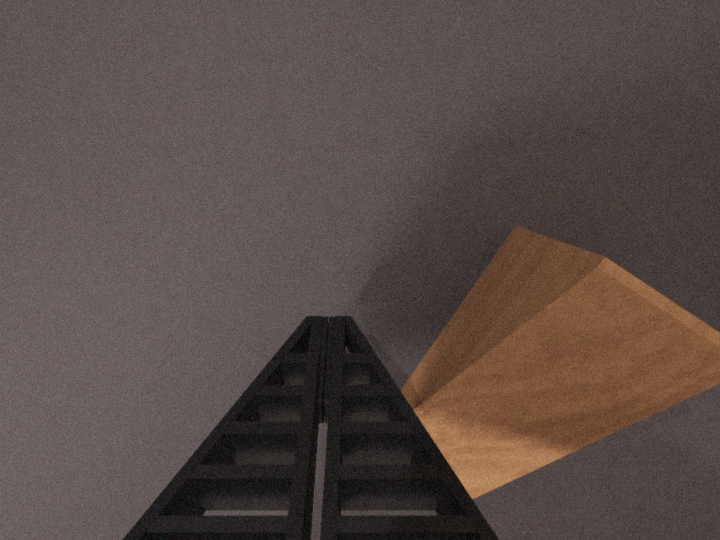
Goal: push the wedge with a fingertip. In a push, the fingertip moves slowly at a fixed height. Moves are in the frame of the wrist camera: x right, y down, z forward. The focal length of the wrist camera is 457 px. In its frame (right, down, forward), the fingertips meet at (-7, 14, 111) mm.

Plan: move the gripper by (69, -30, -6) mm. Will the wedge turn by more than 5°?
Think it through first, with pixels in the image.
The push goes from (329, 327) to (631, 201).
In the image, it goes mostly right.
The center of mass is at (529, 361). Projected to the push's height, it's at (523, 354).
The push's line passes above the center of mass.
Pushing right, above the center of mass, turns it clockwise.
Answer: Yes.
